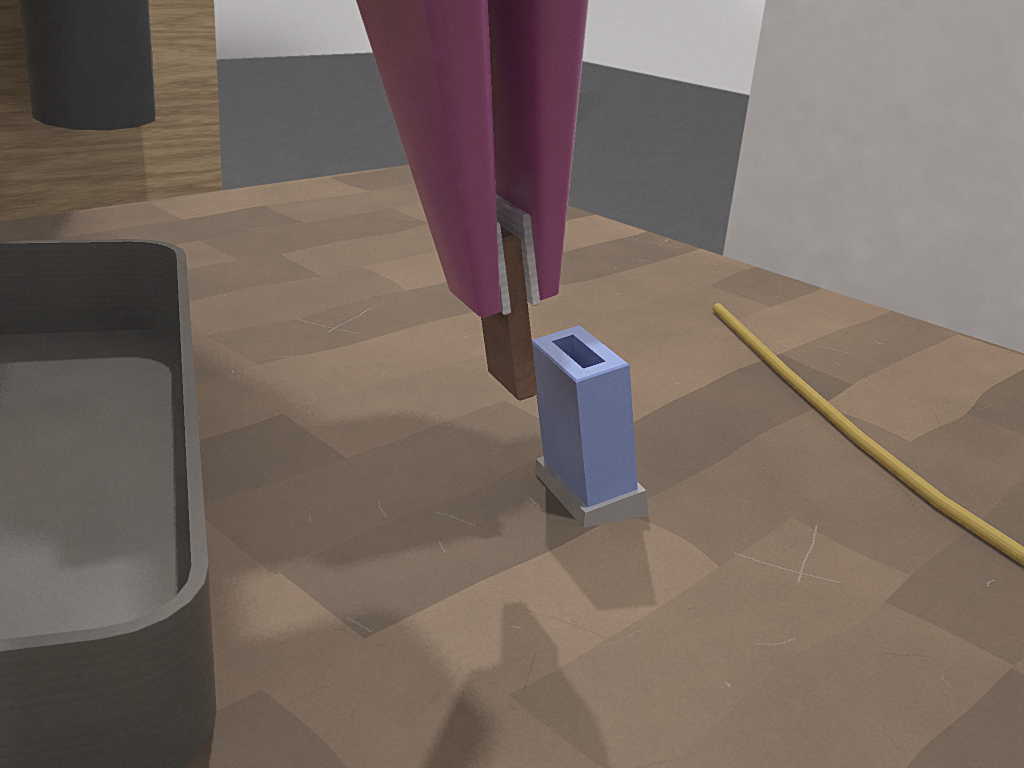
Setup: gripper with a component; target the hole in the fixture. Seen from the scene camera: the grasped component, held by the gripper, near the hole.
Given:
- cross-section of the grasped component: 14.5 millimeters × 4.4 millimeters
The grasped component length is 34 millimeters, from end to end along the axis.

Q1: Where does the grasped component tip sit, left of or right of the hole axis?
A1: Left
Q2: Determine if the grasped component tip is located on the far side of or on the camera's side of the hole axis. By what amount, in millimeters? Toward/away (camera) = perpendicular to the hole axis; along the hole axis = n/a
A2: 17.3 mm to the camera's side
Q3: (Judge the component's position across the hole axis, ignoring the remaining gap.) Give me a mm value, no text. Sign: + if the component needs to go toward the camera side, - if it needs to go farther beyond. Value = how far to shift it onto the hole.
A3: -17.3
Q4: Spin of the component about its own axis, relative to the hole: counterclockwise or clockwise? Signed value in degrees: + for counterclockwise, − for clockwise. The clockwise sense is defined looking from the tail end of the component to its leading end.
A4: 1
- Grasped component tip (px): (512, 385)
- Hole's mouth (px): (578, 351)
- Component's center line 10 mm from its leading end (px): (507, 342)
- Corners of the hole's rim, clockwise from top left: (551, 341), (573, 334), (606, 361), (583, 368)
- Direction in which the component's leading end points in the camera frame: [0.11, 0.87, 0.48]
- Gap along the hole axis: 2.9 mm
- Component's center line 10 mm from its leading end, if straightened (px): (507, 342)
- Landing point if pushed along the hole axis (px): (514, 397)
